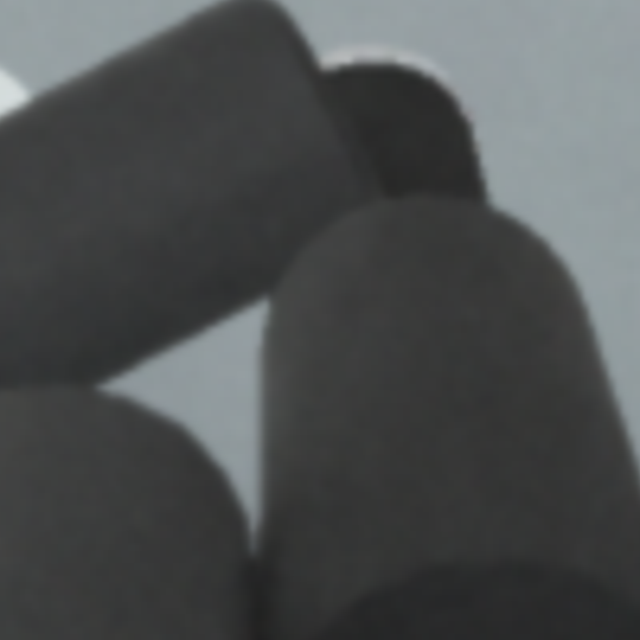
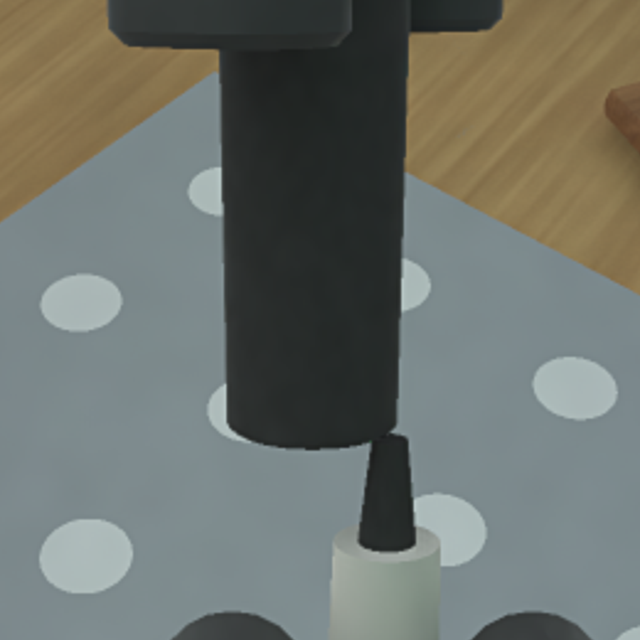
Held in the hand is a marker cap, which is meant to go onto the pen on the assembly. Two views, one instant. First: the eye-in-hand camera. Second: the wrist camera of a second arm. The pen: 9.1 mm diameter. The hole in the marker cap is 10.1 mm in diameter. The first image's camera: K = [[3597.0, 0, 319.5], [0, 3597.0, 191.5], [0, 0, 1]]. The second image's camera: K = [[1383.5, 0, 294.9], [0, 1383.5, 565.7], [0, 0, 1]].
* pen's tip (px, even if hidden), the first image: (415, 514)
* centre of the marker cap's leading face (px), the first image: (426, 355)
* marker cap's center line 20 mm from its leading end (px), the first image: (450, 512)
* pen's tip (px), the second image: (389, 439)
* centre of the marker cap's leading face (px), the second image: (312, 423)
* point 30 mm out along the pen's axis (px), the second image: (402, 6)
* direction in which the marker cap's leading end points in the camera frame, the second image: [0.00, 0.92, 0.40]
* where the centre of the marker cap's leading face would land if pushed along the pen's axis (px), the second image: (312, 425)
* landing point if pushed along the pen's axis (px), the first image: (426, 353)
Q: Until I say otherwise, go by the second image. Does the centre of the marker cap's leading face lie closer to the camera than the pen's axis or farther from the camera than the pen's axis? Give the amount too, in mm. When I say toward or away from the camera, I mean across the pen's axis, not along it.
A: 3.0 mm farther
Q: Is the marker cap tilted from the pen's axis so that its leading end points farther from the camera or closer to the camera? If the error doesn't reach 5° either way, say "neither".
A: neither
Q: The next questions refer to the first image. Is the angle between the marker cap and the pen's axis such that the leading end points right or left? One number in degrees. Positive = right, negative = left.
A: 0.0
